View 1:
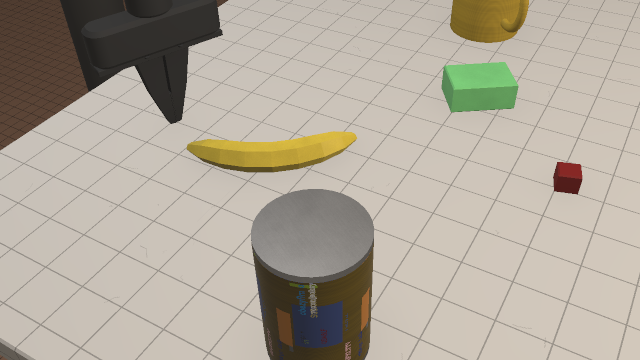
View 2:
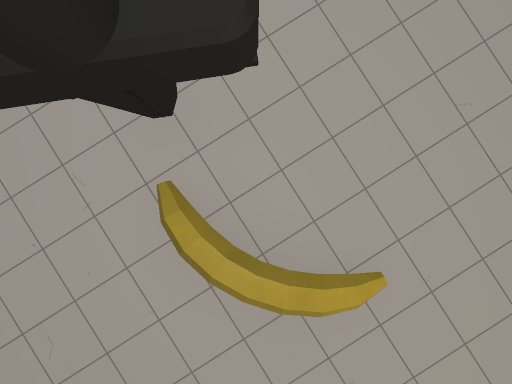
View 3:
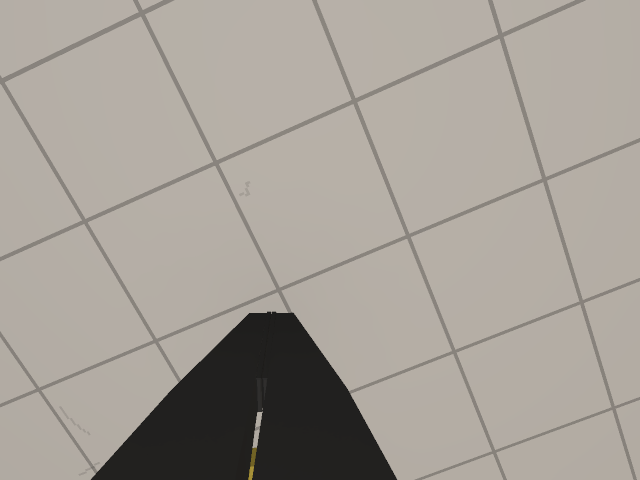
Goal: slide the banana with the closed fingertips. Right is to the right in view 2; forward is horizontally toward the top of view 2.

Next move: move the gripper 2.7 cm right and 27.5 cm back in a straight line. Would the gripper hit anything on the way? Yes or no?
Yes
